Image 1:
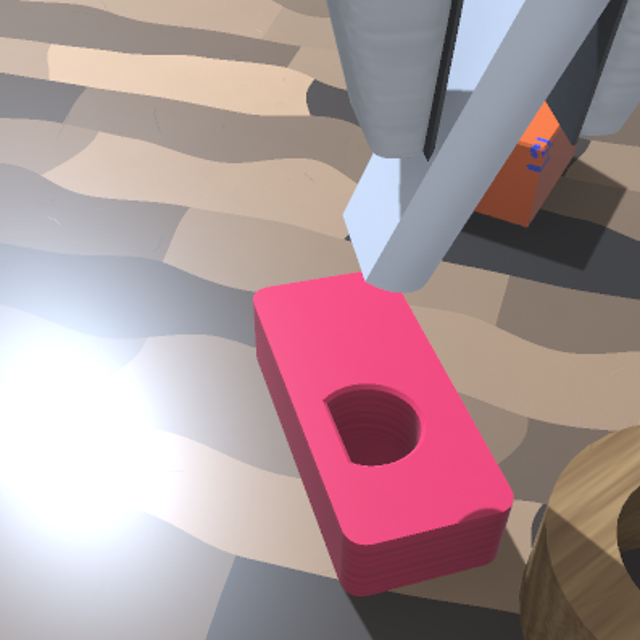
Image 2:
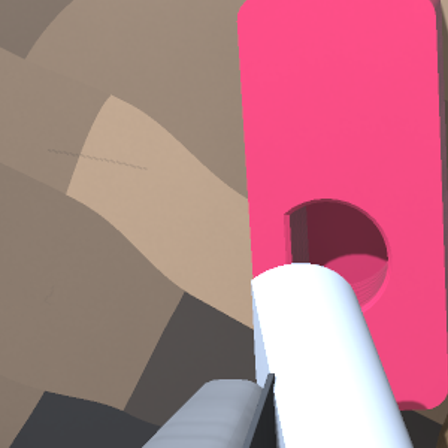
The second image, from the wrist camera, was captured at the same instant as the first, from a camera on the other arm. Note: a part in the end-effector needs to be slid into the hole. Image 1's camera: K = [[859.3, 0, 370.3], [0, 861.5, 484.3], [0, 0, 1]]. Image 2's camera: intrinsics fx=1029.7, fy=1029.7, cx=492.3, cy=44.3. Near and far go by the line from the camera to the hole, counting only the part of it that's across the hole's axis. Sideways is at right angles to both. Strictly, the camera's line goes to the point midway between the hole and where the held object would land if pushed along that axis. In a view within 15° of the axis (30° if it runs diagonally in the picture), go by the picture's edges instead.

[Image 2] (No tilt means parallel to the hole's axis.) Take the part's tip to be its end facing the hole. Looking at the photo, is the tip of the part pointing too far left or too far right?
It's pointing too far left.

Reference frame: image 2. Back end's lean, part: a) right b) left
a

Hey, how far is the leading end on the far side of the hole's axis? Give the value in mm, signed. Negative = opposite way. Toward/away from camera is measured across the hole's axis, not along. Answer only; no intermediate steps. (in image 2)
-4.1

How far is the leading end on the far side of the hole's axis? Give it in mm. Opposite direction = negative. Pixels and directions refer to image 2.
-4.1

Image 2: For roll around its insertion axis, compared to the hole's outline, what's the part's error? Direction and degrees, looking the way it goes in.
Clockwise 1.5°

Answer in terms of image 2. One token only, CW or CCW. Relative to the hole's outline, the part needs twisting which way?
CCW

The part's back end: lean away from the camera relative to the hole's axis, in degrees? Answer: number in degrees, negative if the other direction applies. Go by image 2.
1.0

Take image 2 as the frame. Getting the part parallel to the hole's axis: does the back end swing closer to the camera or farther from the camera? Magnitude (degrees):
1.0° closer

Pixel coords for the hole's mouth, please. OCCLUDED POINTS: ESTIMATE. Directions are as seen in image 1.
(369, 423)

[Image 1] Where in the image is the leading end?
(381, 251)

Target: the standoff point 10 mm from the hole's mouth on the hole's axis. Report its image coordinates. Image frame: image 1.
(372, 382)

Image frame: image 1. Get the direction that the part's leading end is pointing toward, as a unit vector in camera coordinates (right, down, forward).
[-0.41, 0.52, 0.75]

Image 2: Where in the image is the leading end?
(293, 323)

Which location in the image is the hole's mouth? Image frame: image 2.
(327, 261)

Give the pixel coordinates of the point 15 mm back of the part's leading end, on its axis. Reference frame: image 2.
(312, 398)

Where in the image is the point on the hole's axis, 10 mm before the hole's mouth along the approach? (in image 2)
(316, 285)

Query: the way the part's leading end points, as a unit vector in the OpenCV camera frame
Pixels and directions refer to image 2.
[-0.32, -0.30, 0.90]

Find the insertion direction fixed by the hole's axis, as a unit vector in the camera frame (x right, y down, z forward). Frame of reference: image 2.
[0.00, -0.14, 0.99]

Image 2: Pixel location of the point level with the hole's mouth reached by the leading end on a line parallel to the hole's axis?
(335, 236)

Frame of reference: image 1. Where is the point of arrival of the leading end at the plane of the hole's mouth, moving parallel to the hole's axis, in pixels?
(369, 406)

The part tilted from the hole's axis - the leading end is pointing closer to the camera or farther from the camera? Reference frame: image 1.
Farther

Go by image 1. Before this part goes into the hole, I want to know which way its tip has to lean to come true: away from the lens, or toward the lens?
Toward the lens
